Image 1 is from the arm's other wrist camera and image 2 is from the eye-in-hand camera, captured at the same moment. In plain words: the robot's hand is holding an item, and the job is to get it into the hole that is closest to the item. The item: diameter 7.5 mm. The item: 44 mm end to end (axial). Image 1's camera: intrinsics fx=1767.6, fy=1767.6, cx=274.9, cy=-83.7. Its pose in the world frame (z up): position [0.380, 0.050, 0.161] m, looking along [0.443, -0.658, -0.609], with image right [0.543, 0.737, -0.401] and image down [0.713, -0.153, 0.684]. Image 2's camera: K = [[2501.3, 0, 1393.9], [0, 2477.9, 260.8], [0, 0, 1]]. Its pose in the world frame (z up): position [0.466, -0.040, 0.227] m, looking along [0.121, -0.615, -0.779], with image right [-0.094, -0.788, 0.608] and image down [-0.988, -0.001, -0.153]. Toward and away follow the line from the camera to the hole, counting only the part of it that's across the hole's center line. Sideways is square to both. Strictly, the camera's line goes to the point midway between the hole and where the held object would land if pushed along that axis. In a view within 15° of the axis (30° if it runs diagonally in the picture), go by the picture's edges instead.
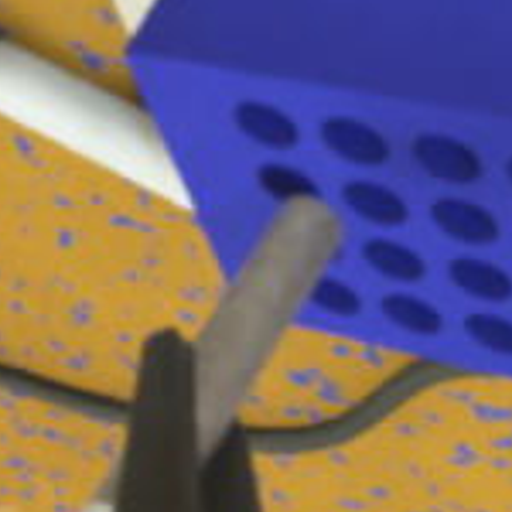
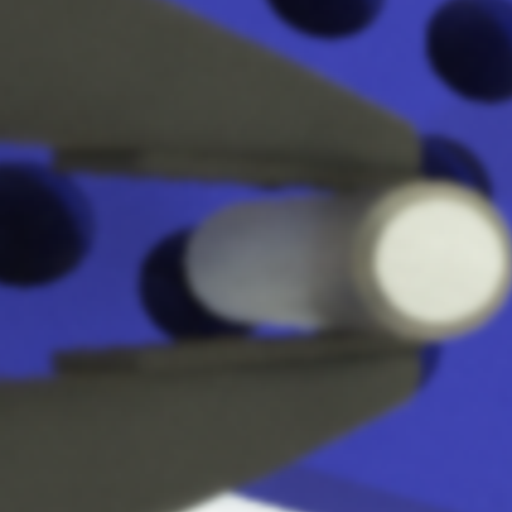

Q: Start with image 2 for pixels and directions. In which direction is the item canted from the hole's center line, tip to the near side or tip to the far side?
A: far side

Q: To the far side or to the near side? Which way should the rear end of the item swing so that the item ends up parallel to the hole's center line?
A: far side

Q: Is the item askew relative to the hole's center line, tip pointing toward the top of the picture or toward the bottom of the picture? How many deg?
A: up, 6 degrees
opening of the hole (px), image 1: [353, 142]
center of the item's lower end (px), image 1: [316, 216]
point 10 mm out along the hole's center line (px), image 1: [319, 211]
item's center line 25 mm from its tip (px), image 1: [208, 386]
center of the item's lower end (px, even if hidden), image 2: [250, 261]
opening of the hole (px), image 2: [207, 286]
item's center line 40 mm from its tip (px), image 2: [418, 261]
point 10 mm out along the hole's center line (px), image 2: [245, 262]
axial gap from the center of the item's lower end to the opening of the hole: 11 mm
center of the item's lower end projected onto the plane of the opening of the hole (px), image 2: [209, 286]
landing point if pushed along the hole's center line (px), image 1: [352, 142]

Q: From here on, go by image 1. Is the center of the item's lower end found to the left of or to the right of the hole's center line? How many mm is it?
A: 0 mm
